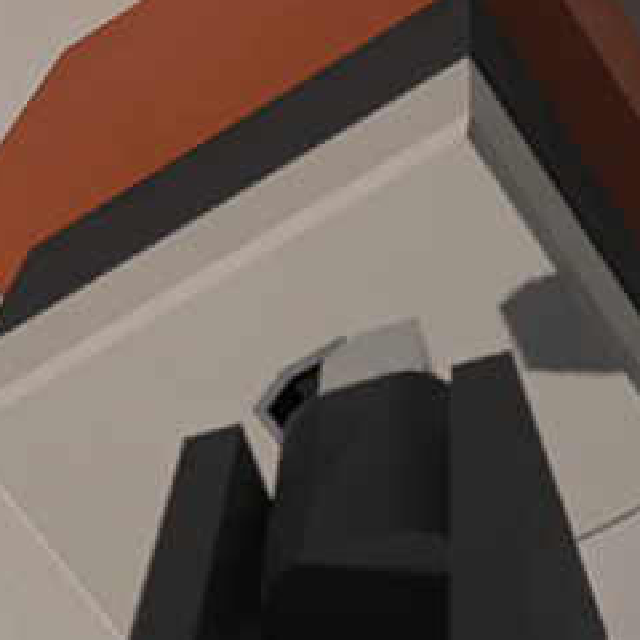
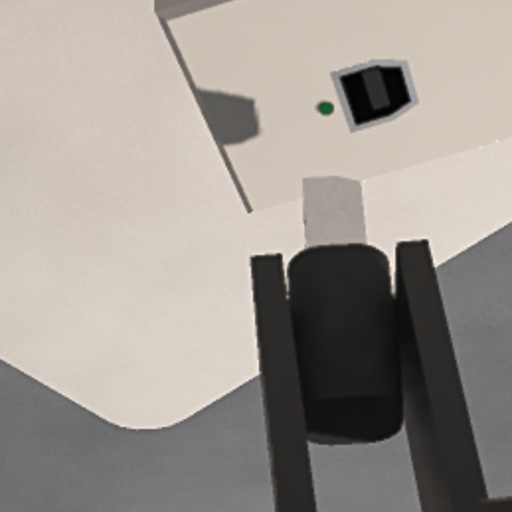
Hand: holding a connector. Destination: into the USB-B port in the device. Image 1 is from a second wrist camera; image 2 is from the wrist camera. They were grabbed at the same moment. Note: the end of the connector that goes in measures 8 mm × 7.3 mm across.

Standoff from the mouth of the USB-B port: 10.9 mm
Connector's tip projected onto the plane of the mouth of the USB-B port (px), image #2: (321, 139)
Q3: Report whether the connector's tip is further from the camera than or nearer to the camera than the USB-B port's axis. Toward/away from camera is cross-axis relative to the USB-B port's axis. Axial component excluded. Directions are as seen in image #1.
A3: Nearer
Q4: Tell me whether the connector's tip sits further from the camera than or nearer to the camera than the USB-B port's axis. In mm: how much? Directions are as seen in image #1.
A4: Nearer, 9.3 mm
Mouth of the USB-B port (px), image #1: (328, 415)
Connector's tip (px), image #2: (331, 196)
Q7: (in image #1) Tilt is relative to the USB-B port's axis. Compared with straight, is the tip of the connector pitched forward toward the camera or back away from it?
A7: The tip is pitched back away from the camera.
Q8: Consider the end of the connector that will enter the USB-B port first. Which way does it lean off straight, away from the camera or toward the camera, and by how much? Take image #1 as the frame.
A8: Away from the camera, 6°
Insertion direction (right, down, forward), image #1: [0.07, -0.35, 0.94]
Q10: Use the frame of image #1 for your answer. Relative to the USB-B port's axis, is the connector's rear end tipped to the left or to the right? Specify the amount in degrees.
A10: Right, 1°
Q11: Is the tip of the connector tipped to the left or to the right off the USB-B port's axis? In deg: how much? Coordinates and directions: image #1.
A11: Left, 1°
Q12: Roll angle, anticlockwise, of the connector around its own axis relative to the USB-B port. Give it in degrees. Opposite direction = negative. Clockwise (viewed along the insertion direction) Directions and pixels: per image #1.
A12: -15
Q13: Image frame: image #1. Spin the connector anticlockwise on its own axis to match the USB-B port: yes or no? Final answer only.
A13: Yes
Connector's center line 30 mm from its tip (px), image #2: (348, 393)
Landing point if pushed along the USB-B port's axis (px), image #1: (389, 312)
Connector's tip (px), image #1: (384, 381)
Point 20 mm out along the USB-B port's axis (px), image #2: (400, 199)
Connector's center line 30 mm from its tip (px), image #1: (380, 595)
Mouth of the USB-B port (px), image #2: (376, 92)
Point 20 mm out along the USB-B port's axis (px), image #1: (309, 561)
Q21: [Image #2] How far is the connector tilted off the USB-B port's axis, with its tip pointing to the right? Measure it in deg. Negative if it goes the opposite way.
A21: 4
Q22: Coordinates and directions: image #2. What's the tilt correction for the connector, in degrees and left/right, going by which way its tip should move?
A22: 4° left
